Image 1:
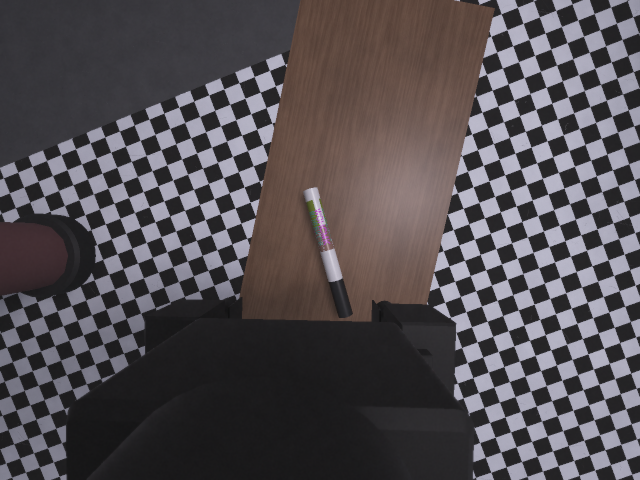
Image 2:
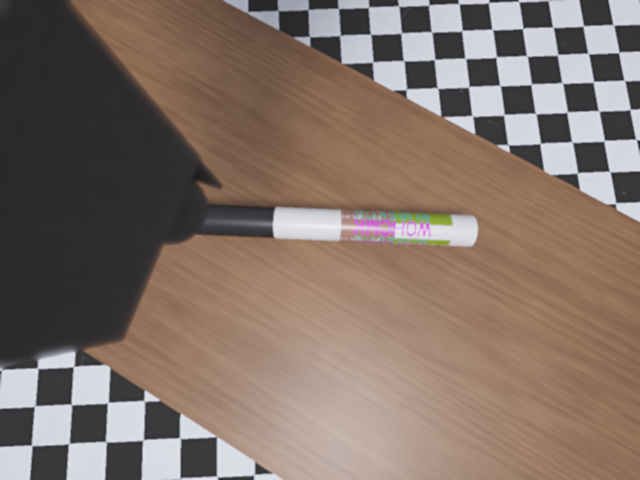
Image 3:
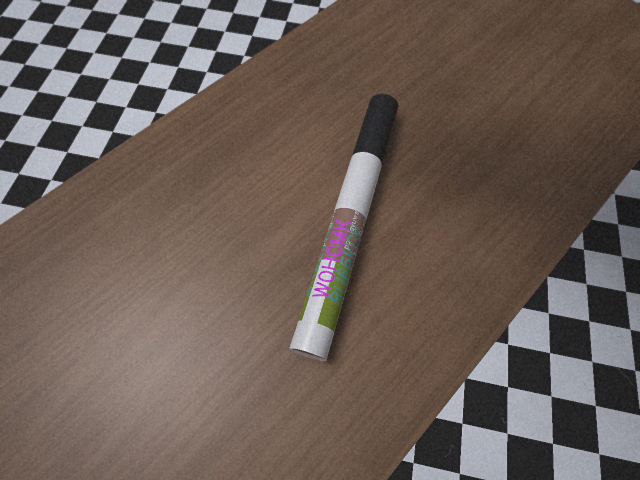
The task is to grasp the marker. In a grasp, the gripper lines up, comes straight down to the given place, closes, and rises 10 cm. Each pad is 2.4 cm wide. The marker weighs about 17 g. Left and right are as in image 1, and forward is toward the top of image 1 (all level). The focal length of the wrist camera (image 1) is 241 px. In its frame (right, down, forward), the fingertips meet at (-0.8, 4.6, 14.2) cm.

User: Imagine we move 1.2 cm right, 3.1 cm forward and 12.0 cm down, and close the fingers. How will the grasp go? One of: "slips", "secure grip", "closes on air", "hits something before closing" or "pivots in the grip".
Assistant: secure grip

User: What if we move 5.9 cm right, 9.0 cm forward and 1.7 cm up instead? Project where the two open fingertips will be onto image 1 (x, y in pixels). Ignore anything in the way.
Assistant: (344, 153) and (497, 154)

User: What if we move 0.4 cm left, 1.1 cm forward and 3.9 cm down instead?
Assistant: (254, 284) and (356, 286)

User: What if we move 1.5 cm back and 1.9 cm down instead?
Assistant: (252, 329) and (365, 331)

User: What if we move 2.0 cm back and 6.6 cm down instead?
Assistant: (268, 313) and (356, 315)

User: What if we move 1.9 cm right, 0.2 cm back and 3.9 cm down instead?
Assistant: (285, 301) and (387, 304)

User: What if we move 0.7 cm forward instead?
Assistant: (242, 304) and (371, 307)

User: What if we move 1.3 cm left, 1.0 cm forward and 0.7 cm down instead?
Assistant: (225, 296) and (348, 299)

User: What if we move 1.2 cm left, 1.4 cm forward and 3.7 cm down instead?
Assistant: (243, 280) and (345, 282)
